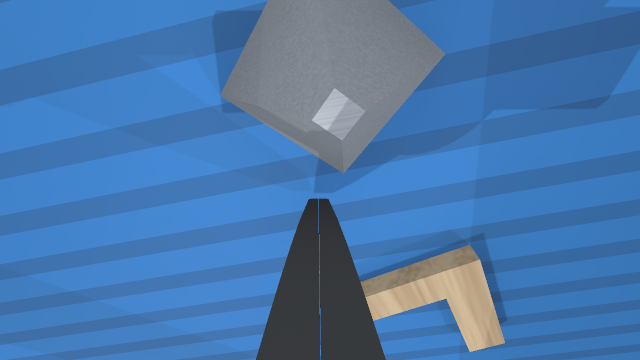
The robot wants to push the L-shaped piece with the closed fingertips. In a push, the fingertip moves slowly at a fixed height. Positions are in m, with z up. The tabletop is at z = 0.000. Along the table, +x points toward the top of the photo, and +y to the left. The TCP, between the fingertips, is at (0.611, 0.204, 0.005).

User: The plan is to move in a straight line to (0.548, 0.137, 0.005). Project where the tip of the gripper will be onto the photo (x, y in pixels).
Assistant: (439, 294)

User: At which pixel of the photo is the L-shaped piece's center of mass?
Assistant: (444, 299)

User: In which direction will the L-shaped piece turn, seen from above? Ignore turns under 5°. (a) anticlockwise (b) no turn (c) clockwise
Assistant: b
